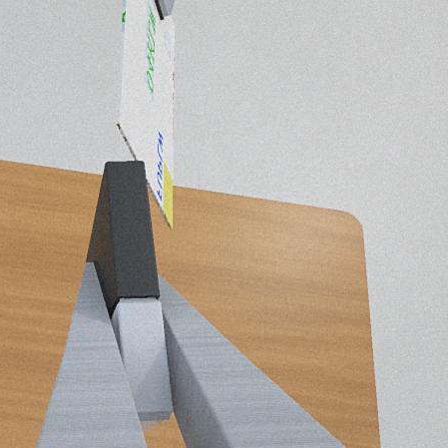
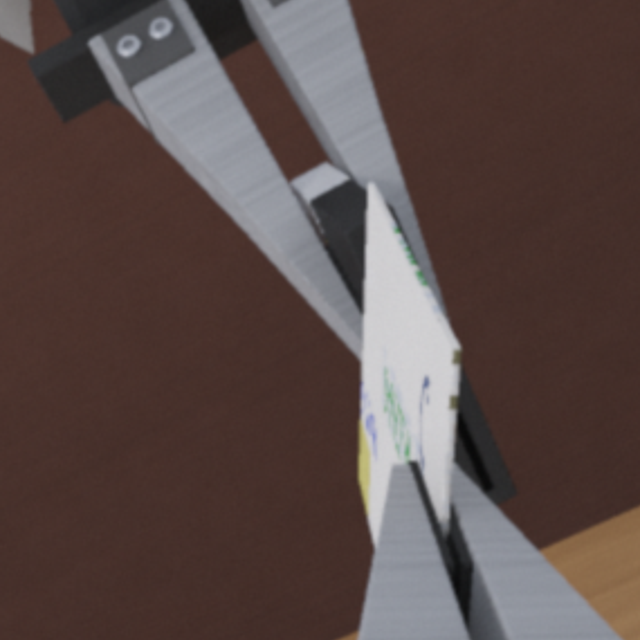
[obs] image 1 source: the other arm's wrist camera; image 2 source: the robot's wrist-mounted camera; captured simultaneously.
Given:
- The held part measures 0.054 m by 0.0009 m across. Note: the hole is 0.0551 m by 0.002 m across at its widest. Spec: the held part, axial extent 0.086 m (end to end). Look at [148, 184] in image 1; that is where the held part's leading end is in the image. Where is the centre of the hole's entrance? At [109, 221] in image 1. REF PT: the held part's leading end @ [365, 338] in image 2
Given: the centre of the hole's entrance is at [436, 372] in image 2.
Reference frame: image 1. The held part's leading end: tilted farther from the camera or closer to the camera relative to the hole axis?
closer

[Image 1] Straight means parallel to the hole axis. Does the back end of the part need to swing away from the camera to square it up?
No

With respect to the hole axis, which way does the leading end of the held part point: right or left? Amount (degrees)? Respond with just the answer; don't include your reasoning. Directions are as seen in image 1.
7 deg left

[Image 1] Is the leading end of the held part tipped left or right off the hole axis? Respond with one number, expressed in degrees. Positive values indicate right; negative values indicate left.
-7

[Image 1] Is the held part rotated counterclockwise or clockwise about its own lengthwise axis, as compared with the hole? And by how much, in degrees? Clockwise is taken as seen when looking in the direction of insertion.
26 deg clockwise

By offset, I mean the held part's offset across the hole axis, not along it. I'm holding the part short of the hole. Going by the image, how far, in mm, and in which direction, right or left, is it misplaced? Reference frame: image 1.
12.2 mm, right

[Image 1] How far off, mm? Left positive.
-12.2 mm

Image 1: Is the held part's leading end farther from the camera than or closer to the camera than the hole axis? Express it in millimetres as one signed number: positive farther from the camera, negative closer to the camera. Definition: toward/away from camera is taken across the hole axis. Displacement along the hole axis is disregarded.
-11.4

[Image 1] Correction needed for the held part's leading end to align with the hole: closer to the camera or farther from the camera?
farther
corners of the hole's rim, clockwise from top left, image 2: [372, 242], [382, 237], [494, 487], [485, 492]
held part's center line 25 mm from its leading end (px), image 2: [381, 388]
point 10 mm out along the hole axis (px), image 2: [451, 387]
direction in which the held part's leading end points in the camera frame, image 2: [-0.06, -0.49, 0.87]
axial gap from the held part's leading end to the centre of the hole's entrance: 4.0 mm
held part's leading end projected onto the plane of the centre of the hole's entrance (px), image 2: [361, 333]
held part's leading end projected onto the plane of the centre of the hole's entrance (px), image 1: [149, 197]

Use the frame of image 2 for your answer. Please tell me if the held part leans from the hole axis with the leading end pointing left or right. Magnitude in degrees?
6 deg right

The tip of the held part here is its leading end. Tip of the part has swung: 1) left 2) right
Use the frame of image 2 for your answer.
2

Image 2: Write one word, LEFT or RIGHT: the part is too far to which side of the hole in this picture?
LEFT

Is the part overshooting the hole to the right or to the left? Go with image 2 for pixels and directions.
left
